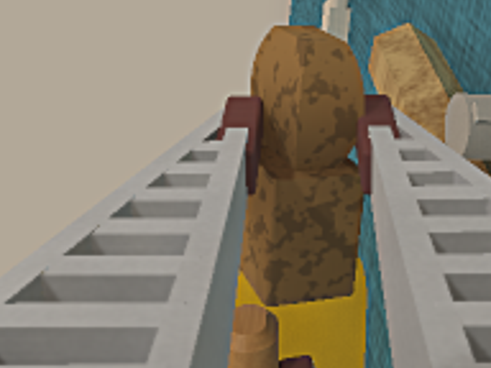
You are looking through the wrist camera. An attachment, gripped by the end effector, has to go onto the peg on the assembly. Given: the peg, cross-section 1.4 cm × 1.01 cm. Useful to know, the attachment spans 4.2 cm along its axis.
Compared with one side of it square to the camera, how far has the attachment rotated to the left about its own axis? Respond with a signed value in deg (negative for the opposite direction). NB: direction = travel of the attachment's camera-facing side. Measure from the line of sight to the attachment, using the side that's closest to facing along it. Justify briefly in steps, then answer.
Across its leading end, its midline runs from (244, 278) to (330, 268)
Square to the camera, that would run from (242, 269) to (334, 277)
So it's rolled about 24° to the right
So: -24
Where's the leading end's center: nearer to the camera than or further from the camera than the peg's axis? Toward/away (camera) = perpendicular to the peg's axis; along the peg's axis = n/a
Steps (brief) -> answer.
Leading end at (288, 273), peg at (248, 318)
Gap along the axis ≈ 7.1 mm
Pushed straight on, it lands at (289, 310)
Its miss has a component of 6.7 px further from the camera
Scale that way ≈ 3.02 px/mm
Offset = 6.7 / 3.02 = 2.2 mm
So: further
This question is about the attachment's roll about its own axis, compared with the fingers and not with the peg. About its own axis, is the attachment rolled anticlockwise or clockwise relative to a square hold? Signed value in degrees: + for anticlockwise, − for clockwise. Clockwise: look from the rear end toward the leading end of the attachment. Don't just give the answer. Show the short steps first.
Across its leading end, its midline runs from (244, 278) to (330, 268)
Square in the fingers, that would run from (242, 269) to (334, 276)
So it's rolled about 23° anticlockwise
So: 23
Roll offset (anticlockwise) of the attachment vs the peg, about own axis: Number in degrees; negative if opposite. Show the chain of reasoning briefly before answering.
Across its leading end, its midline runs from (244, 278) to (330, 268)
Matched to the peg, that would run from (242, 269) to (334, 276)
So it's rolled about 23° anticlockwise
So: 23
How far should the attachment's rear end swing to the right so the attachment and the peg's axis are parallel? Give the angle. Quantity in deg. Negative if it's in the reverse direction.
-5
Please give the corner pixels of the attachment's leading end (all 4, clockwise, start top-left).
(227, 251), (308, 243), (355, 296), (265, 309)
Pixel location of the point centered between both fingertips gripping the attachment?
(308, 114)
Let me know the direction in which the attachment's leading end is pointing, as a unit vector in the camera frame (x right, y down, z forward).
[-0.08, 0.96, 0.26]
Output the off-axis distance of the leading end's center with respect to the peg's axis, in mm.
7.4
